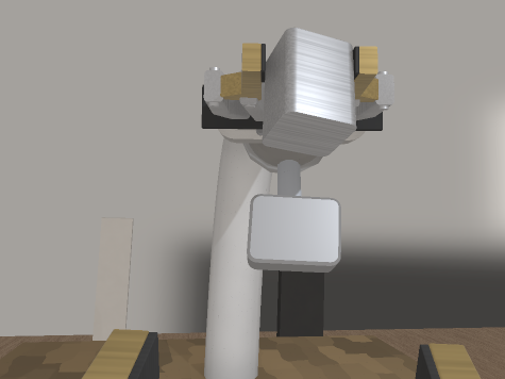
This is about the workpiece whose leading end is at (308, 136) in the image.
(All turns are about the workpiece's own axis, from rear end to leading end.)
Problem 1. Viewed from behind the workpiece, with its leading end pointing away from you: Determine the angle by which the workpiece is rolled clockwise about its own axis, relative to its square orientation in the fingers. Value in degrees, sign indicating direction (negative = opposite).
-19

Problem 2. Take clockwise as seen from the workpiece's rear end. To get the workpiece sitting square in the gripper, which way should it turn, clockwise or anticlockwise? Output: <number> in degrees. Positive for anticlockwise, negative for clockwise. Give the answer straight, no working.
-19

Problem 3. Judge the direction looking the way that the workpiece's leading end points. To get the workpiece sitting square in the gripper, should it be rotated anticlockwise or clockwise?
clockwise
